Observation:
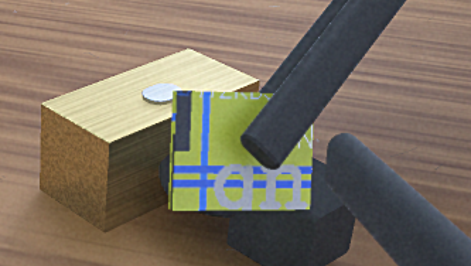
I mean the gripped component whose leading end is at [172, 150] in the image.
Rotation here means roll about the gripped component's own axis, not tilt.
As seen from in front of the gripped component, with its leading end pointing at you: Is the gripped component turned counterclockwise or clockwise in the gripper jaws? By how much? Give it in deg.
16° clockwise
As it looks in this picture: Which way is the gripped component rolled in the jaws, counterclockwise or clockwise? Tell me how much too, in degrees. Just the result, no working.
16° clockwise
